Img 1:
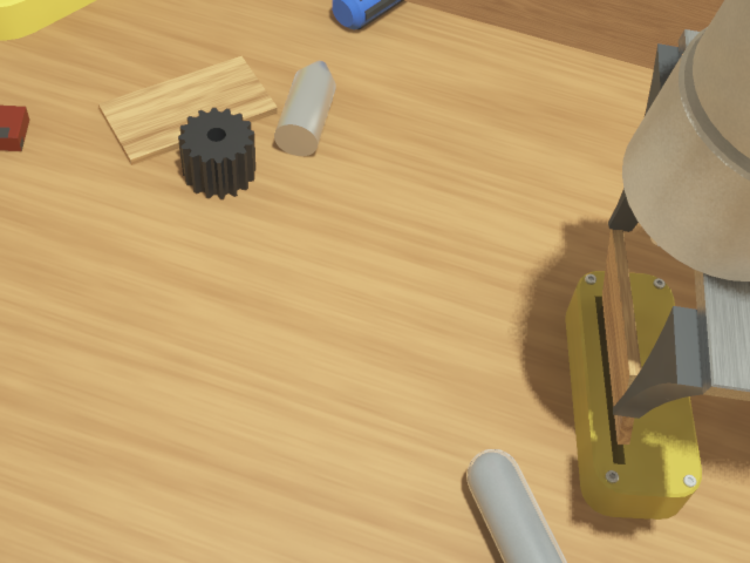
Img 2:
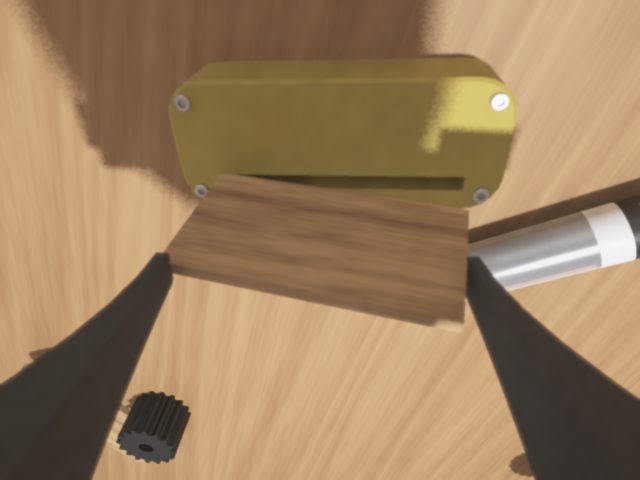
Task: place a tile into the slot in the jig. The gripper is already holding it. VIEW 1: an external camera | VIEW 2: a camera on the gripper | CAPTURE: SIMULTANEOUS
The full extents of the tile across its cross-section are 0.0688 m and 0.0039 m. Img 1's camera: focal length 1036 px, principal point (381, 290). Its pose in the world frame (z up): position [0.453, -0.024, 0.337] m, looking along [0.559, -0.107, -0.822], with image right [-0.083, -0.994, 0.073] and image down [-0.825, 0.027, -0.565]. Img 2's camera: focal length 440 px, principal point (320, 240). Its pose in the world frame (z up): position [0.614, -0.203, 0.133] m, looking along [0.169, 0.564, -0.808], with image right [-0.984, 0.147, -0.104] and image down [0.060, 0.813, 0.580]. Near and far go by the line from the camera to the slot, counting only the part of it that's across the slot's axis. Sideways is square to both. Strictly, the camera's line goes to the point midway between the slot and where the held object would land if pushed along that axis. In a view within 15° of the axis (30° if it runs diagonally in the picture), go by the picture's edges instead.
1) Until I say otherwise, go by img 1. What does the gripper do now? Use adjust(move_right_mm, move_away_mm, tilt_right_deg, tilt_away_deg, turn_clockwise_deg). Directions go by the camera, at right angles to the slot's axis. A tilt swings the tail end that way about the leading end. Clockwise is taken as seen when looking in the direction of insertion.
adjust(0.0, 0.0, 11, -5, -3)
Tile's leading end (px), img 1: (614, 365)
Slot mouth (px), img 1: (609, 375)
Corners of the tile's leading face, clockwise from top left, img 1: (601, 294), (612, 295), (629, 445), (617, 444)
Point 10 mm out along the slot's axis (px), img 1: (616, 361)
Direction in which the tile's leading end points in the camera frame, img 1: [0.06, 0.70, 0.71]
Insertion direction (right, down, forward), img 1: [-0.07, 0.56, 0.82]
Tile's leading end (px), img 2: (338, 195)
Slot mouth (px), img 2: (340, 182)
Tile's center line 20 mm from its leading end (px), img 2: (319, 244)
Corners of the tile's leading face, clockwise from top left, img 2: (221, 172), (469, 209), (466, 220), (224, 183)
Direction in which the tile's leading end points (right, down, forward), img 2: [0.26, -0.67, 0.69]
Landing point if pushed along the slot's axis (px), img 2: (340, 182)
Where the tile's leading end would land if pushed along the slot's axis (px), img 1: (609, 375)
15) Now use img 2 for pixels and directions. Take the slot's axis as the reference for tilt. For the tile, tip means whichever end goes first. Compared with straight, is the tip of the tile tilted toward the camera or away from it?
The tip is tilted 9° toward the camera.
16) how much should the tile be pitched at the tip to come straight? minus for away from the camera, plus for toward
-9°
